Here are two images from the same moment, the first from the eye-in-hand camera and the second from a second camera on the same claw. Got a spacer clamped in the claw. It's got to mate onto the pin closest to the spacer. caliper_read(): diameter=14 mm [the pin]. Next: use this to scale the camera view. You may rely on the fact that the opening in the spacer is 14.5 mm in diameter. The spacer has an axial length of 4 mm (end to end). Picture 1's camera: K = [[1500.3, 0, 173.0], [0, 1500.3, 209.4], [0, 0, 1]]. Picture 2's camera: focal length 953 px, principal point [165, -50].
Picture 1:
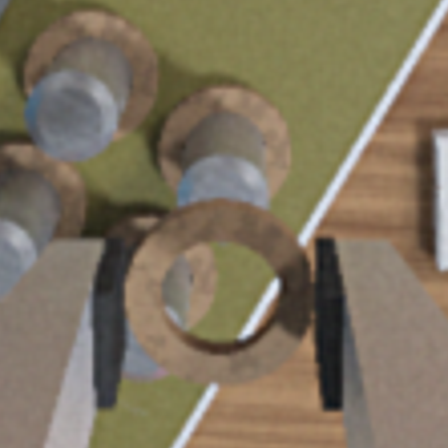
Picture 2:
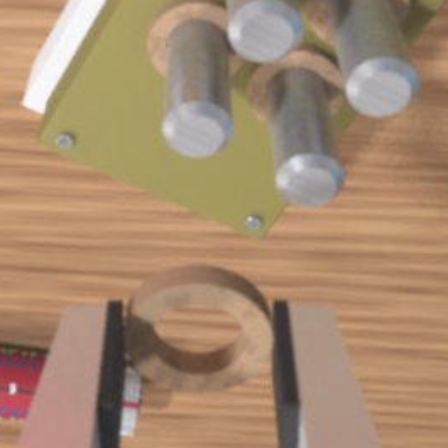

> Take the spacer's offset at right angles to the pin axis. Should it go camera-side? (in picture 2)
Yes.
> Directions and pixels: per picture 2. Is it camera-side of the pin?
No.
